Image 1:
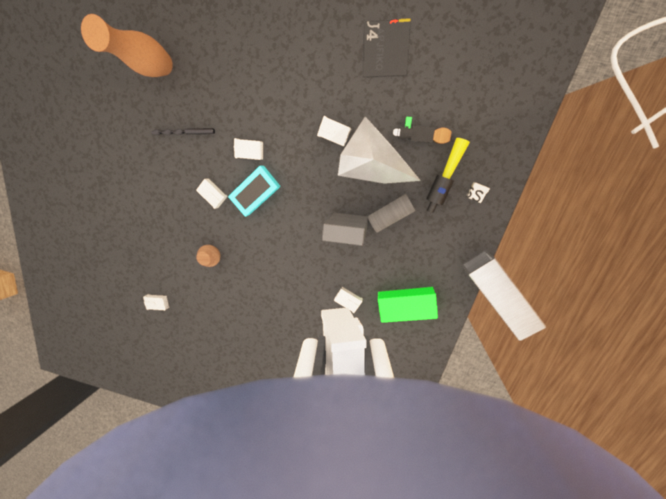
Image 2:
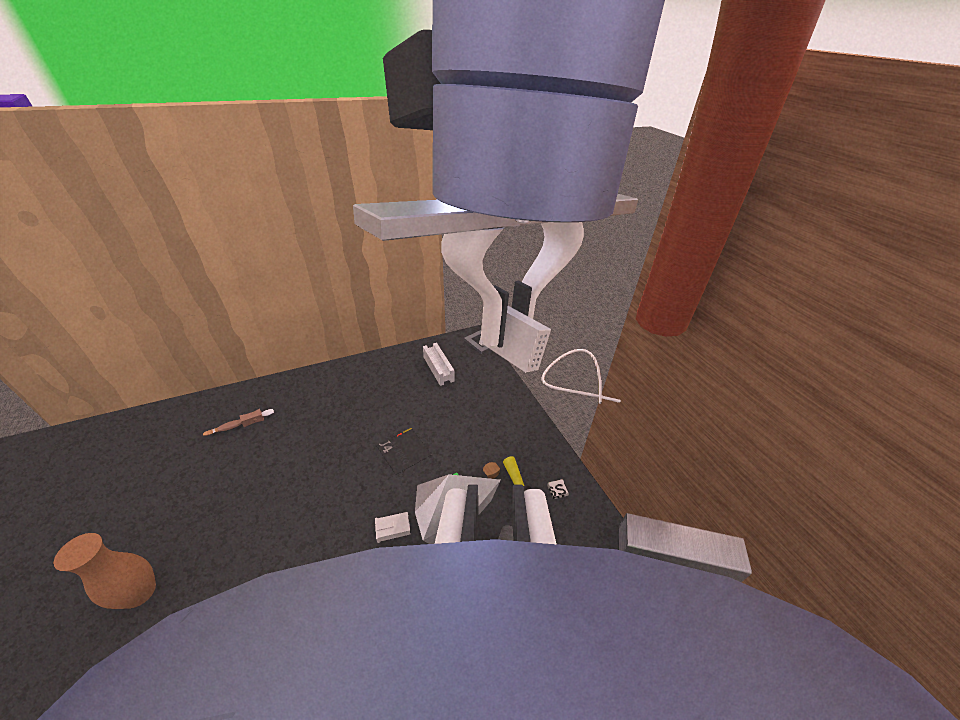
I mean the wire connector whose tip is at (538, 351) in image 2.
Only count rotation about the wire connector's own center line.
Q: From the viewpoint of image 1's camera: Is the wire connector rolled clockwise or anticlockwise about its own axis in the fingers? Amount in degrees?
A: 11.1° anticlockwise

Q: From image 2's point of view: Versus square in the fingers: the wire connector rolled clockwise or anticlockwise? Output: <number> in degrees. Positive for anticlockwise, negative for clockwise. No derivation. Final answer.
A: -11.1

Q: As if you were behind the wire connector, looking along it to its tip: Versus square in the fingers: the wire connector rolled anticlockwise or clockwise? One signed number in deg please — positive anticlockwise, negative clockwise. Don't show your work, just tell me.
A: +11.1

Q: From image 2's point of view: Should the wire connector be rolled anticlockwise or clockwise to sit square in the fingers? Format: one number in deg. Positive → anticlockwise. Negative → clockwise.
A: +11.1
